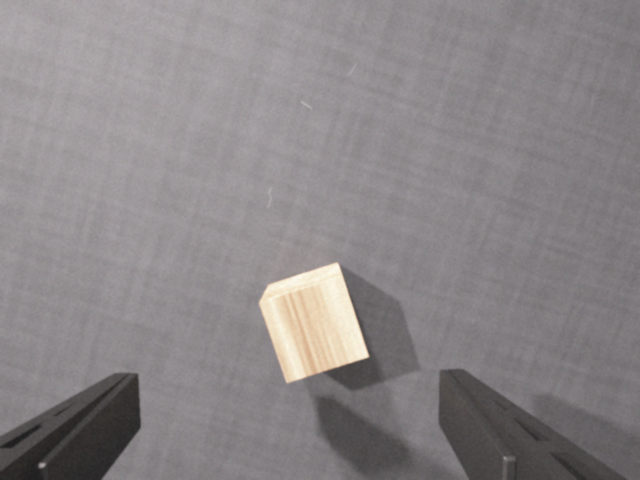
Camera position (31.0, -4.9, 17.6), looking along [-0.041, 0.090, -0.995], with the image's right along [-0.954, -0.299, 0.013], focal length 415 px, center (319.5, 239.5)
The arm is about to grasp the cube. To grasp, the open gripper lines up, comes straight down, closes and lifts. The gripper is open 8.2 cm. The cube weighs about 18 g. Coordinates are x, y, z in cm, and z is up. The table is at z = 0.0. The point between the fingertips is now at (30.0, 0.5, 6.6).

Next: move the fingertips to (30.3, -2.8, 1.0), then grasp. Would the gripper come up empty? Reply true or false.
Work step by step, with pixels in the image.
Open fingertips: (214, 256) and (418, 255)
Their height above the table: 1.0 cm
Way in: clear.
The fingers overlap it by 2.1 cm from their tips.
They meet a corner or a slope.
That's too steep for friction to hold.
Answer: true
